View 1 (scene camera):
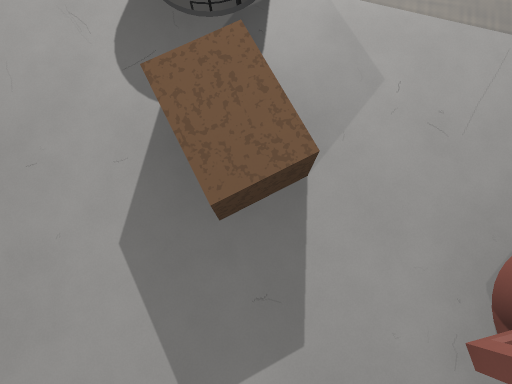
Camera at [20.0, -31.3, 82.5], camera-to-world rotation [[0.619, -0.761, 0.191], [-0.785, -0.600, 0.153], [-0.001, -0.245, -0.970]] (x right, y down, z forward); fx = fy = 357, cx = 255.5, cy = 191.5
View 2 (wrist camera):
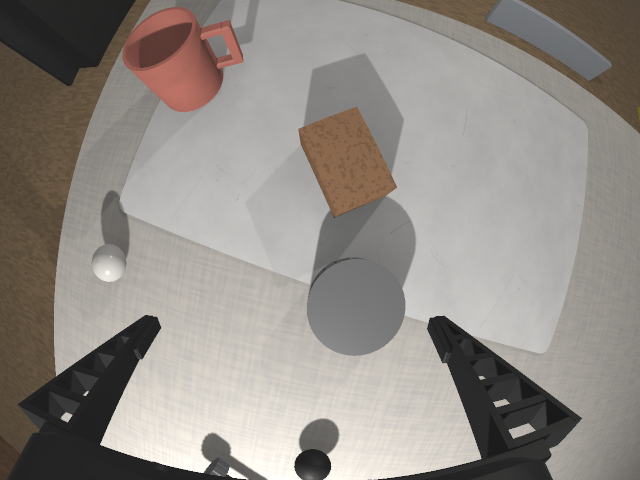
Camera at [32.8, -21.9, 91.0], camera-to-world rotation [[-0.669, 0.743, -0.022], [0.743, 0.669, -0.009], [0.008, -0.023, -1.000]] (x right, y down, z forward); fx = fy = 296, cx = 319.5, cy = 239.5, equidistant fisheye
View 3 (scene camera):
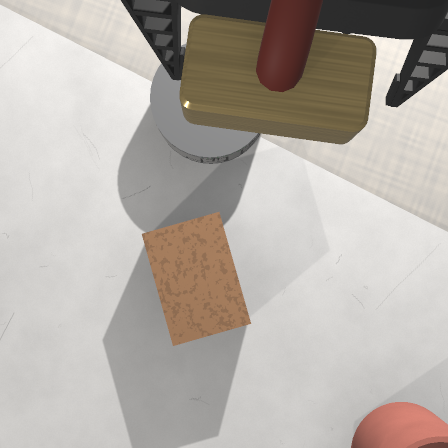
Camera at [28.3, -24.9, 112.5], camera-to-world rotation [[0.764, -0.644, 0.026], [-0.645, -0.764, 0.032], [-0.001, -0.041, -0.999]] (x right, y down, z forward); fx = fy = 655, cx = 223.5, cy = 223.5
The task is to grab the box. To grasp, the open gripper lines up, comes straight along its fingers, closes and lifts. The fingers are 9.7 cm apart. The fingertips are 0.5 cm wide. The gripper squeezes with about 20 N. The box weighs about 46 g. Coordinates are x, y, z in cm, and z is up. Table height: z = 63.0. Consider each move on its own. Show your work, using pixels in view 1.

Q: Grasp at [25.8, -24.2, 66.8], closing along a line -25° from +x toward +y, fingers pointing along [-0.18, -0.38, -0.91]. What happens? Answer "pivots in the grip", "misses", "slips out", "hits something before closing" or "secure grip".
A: Open fingertips: [123, 134] and [303, 54]
Their height above the table: 3.8 cm
Way in: clear.
The fingers overlap it by 0.4 cm from their tips.
Width at the pads: 5.5 cm
Once gripped, the pads press on it head-on.
Weight: about 46 g
Center of mass: [229, 124]
The pads can hold that.
Answer: secure grip

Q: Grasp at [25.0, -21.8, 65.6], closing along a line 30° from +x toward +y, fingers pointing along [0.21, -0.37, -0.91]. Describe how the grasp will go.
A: Open fingertips: [155, 177] and [192, 13]
Their height above the table: 2.6 cm
Way in: clear.
The fingers overlap it by 1.7 cm from their tips.
They meet a corner or a slope.
That's too steep for friction to hold.
Answer: It slips out as the fingers close.

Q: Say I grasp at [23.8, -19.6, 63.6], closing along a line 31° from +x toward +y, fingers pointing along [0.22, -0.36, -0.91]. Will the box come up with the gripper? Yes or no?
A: Open fingertips: [122, 180] and [156, 30]
Their height above the table: 0.6 cm
Way in: clear.
Between the pads: nothing. They close 0.9 cm to the side of it.
Answer: No
